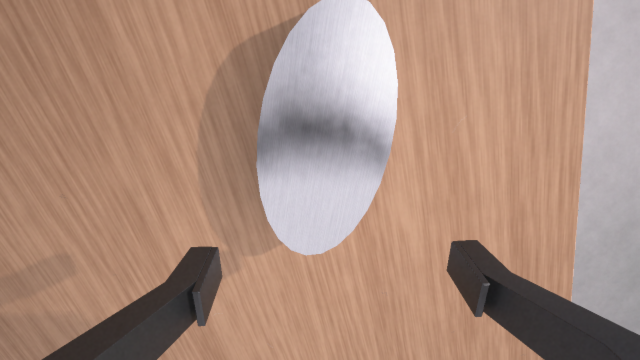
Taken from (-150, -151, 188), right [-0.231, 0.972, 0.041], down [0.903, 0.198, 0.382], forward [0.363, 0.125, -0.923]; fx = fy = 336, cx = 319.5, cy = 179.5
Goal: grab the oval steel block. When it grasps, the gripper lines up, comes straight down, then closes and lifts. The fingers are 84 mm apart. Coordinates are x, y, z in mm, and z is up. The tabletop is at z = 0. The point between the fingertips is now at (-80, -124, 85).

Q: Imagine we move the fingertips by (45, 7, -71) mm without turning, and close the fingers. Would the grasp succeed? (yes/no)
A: no

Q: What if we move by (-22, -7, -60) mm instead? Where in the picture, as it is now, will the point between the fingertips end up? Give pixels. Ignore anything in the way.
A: (323, 150)

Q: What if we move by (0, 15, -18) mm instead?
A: (367, 239)

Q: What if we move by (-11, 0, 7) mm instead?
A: (346, 244)

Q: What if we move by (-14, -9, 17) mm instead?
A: (324, 249)
